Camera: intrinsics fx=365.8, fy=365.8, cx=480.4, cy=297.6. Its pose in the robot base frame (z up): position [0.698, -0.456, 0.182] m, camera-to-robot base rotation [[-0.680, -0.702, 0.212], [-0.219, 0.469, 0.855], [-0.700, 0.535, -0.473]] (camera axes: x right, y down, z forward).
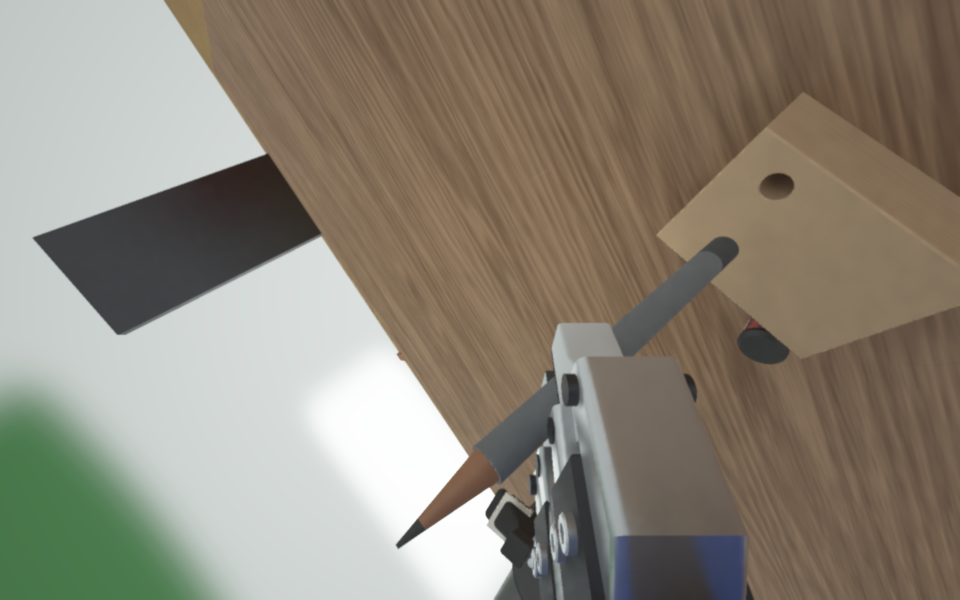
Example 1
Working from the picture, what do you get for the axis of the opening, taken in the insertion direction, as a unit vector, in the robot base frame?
[0.00, 0.00, -1.00]
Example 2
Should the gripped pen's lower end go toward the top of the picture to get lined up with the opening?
yes
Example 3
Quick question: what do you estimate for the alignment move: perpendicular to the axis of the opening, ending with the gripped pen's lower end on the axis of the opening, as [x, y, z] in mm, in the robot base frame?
[1.6, -8.6, 0.0]
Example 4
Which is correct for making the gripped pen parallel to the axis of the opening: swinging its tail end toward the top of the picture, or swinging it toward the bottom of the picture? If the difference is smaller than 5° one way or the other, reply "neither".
neither
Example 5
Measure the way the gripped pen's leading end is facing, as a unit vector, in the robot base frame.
[-0.08, 0.00, -1.00]
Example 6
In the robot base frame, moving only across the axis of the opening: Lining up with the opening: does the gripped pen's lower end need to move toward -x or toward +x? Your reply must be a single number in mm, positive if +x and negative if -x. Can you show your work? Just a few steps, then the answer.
Move to the right ≈ 1.1 mm, along [-0.95, -0.31, 0.00]
Move toward the bottom of the picture ≈ -8.6 mm, along [-0.31, 0.95, 0.00]
x: 1.1 × -0.95 + -8.6 × -0.31 = 1.6 mm
Answer: 1.6
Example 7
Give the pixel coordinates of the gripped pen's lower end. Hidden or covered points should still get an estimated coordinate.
(725, 247)
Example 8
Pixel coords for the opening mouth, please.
(775, 187)
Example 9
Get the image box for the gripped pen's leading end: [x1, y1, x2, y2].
[714, 238, 736, 256]
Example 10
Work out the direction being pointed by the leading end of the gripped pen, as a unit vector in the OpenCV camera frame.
[0.76, -0.48, 0.45]
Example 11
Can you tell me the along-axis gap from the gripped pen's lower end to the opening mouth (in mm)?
28.3 mm
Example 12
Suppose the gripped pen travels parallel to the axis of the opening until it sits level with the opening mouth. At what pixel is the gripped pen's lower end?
(757, 208)
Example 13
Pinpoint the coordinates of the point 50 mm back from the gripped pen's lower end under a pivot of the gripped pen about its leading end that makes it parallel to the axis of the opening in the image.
(645, 345)
